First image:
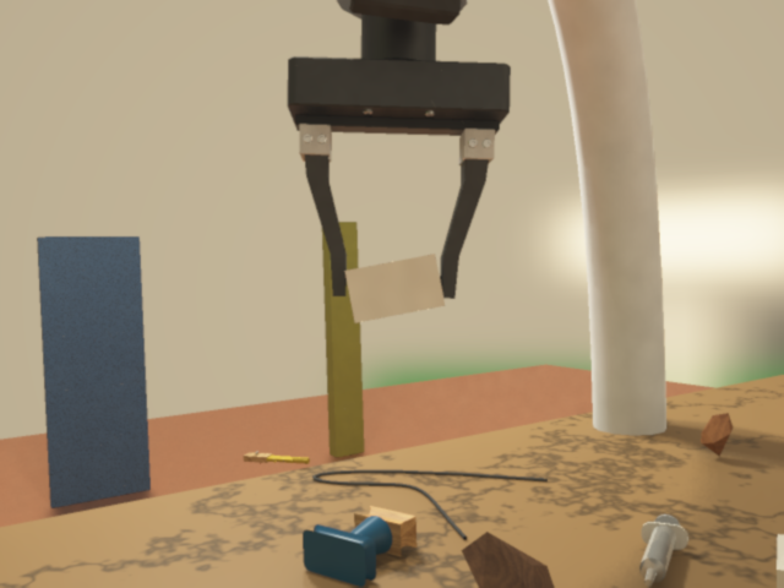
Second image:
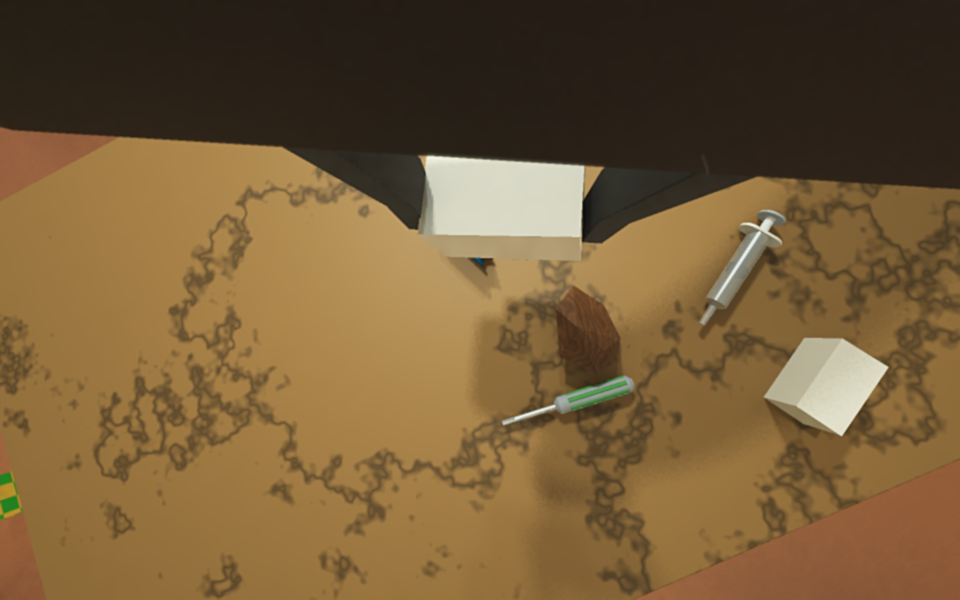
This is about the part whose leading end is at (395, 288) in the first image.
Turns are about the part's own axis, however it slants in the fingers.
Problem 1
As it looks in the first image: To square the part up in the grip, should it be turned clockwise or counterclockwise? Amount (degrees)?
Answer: clockwise, 12°
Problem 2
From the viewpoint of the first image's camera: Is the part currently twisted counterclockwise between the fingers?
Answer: yes
